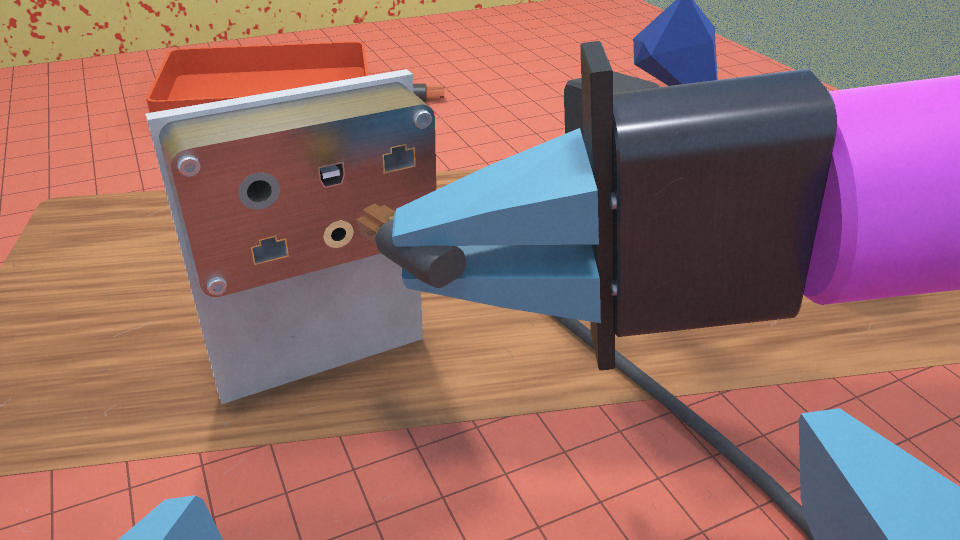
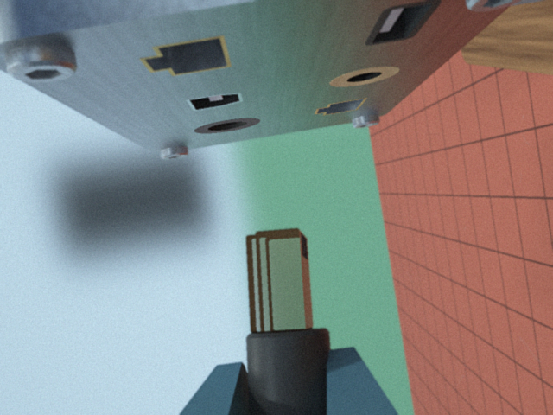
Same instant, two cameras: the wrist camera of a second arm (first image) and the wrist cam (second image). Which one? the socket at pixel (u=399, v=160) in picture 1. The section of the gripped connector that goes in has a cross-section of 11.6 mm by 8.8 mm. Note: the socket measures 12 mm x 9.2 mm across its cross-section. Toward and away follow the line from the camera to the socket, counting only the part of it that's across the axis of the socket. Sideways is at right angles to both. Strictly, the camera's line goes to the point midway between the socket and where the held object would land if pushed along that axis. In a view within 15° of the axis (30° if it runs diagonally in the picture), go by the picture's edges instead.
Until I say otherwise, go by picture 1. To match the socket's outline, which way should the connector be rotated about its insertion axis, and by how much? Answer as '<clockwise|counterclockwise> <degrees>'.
clockwise 9

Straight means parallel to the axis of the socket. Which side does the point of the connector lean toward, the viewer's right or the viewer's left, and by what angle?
The viewer's left, 12°

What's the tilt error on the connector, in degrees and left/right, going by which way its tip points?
12° left

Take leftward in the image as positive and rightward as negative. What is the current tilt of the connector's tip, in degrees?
12°

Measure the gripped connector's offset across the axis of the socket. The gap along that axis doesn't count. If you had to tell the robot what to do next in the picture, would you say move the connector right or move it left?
I'd say move it right.
